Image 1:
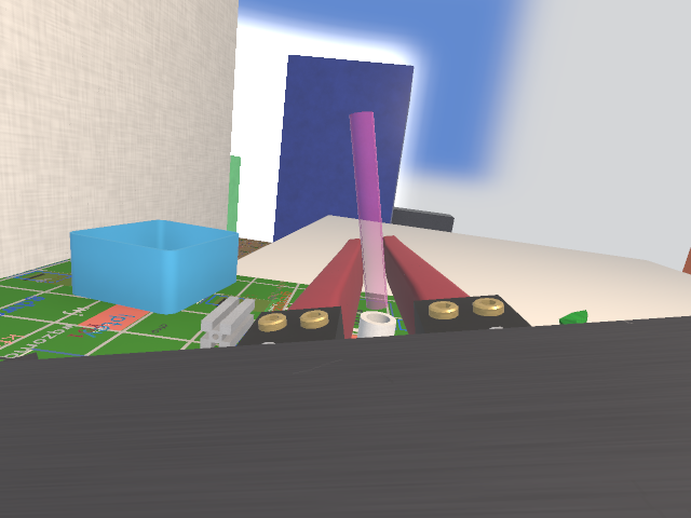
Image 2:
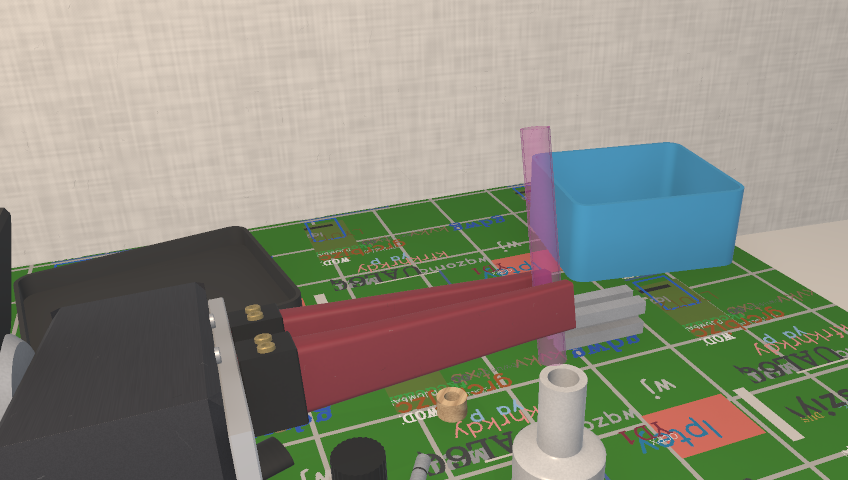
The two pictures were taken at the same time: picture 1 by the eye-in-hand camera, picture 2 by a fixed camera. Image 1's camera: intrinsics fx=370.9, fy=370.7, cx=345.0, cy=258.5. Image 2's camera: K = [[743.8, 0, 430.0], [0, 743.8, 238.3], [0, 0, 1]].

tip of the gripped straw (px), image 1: [377, 305]
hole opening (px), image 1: [378, 318]
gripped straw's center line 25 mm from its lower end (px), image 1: [372, 254]
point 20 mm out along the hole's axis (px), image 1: [384, 279]
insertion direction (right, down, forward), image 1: [-0.12, 0.97, 0.23]
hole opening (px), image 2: [563, 377]
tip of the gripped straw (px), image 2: [552, 360]
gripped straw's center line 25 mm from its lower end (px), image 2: [547, 296]
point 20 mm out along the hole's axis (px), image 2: [566, 332]
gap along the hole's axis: 8 mm
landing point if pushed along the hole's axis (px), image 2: [551, 377]
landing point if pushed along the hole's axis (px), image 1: [374, 320]
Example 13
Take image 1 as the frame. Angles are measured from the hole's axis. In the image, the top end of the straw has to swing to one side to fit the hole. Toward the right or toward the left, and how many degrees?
Toward the right, 12.6°
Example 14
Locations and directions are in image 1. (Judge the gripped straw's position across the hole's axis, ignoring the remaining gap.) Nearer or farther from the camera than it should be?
nearer
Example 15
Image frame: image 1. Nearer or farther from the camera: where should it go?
farther
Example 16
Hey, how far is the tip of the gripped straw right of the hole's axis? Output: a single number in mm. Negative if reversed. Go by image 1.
-1
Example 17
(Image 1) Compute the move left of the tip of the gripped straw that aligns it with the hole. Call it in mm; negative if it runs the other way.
-1
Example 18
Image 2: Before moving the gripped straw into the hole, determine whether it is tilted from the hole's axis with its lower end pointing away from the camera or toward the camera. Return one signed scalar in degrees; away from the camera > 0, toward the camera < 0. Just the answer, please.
-10.7
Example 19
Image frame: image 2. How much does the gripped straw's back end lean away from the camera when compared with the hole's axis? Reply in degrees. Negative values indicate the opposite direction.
10.7
